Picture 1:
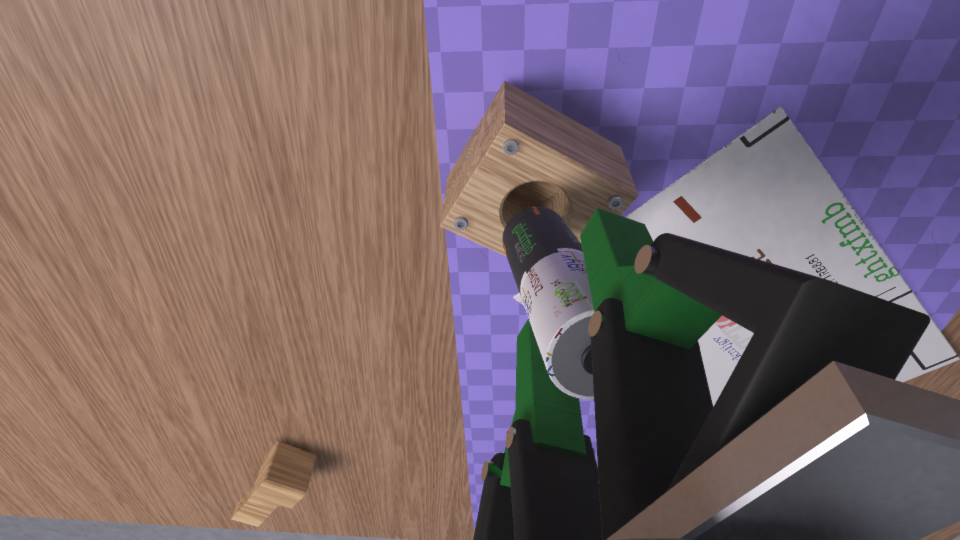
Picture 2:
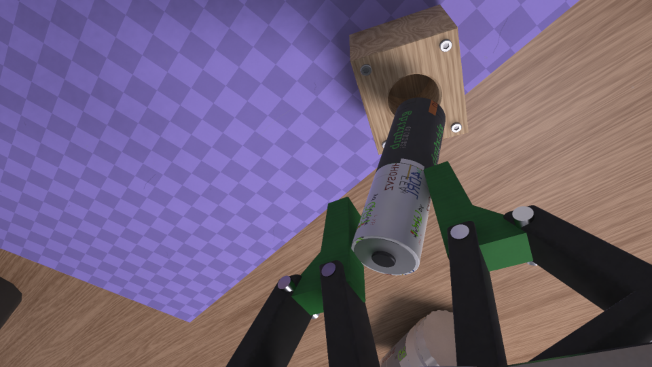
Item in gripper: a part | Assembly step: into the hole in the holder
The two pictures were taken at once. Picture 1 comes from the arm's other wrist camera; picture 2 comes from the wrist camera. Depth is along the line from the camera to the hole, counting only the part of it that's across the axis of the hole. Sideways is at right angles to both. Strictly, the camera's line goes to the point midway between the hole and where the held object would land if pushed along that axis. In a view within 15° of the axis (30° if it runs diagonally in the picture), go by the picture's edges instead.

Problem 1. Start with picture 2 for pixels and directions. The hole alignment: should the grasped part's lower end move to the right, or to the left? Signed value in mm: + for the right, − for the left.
-0.1
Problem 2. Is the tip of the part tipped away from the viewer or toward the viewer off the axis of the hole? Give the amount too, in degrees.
1° toward
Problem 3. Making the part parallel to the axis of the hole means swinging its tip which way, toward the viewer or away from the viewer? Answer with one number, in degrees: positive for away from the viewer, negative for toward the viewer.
1
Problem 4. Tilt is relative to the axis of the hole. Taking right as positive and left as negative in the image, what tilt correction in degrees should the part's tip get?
-19°
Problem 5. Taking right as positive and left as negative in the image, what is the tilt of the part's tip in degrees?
19°
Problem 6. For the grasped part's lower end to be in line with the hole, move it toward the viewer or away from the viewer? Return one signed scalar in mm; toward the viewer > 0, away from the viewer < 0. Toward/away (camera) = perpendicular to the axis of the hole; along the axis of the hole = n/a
1.2
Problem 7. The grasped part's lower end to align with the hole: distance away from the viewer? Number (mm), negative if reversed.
-1.2
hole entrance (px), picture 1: (536, 212)
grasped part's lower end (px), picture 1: (534, 237)
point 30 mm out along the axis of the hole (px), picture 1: (541, 269)
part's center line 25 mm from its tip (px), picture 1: (551, 268)
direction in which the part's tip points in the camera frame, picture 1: [-0.08, -0.39, 0.92]
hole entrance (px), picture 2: (413, 99)
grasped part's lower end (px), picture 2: (419, 118)
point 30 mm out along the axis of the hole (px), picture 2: (425, 135)
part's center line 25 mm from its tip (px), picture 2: (409, 157)
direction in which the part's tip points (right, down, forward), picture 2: [0.32, -0.72, 0.62]
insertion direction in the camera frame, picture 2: [0.04, -0.64, 0.76]
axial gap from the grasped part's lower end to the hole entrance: 15.0 mm
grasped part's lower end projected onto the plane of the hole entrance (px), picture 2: (414, 101)
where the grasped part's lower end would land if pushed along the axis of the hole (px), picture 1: (532, 211)
